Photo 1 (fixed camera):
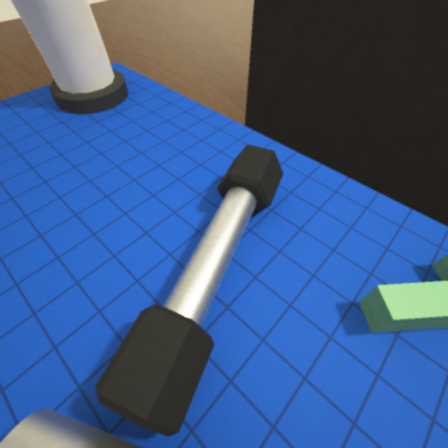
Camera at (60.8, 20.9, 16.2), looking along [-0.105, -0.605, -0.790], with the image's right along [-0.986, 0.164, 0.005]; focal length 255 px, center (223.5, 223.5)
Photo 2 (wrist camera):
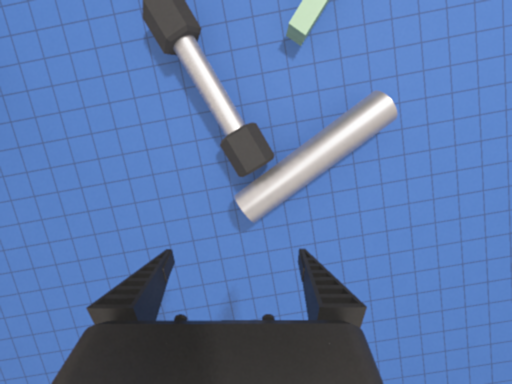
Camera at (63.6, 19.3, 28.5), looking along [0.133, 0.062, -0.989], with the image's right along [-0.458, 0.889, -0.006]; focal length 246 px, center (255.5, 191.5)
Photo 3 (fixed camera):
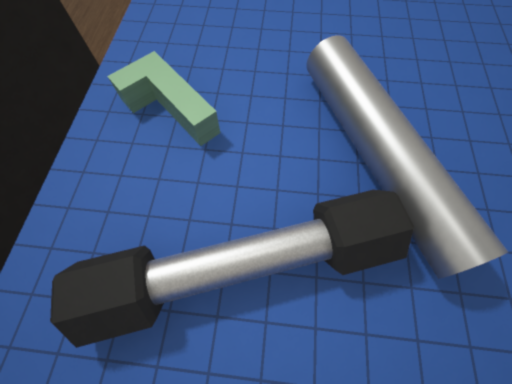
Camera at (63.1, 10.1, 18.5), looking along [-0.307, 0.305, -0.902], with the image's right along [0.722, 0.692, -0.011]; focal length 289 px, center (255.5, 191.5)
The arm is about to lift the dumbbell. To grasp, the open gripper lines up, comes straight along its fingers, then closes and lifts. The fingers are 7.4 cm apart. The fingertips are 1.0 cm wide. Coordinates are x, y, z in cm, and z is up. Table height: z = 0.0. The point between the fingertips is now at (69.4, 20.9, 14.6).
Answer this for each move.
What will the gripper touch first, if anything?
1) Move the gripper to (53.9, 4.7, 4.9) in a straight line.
Nothing
